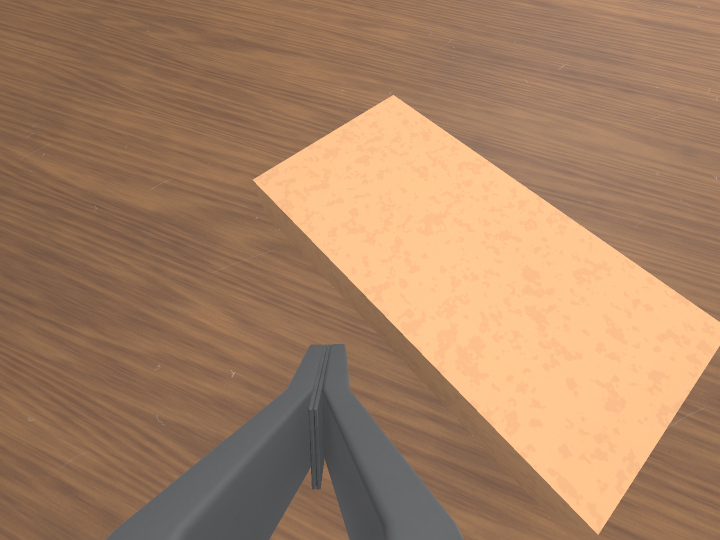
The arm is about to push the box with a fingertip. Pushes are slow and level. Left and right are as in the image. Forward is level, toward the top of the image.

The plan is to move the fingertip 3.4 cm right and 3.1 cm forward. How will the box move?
It slides along with almost no turn.

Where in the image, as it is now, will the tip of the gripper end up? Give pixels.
(421, 287)

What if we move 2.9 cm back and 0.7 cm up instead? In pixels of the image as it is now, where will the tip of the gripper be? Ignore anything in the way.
(321, 474)
